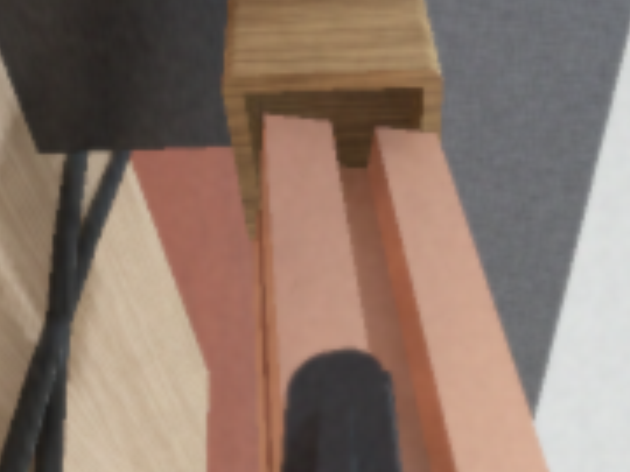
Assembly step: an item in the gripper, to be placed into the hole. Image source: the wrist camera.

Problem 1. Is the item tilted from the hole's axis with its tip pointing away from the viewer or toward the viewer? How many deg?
Away, 5 deg
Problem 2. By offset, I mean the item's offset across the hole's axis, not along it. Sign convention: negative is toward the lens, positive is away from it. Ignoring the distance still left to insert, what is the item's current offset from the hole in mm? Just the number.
2
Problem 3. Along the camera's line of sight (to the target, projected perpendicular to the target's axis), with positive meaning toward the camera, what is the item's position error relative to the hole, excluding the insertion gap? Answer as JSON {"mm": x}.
{"mm": -2}
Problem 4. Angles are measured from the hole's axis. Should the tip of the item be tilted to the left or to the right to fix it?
The tip should be tilted to the right.
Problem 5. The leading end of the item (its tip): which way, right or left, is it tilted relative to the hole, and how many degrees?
Left, 3°
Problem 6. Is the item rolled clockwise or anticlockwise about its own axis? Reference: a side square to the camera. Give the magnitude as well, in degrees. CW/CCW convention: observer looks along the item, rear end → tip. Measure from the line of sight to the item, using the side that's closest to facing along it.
Clockwise, 16 deg
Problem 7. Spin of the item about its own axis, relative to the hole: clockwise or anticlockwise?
Clockwise
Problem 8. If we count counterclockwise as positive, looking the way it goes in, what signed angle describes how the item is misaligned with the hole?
-11°
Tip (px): [341, 198]
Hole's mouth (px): [339, 164]
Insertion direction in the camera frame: [-0.12, -0.76, 0.63]
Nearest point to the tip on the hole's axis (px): [340, 189]
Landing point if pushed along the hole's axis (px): [339, 173]
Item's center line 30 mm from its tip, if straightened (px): [350, 314]
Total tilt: 6 deg
